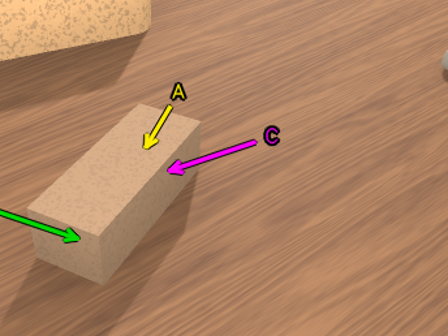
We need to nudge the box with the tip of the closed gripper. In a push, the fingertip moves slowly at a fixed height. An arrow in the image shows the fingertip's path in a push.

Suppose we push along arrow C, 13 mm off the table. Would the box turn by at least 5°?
Yes.
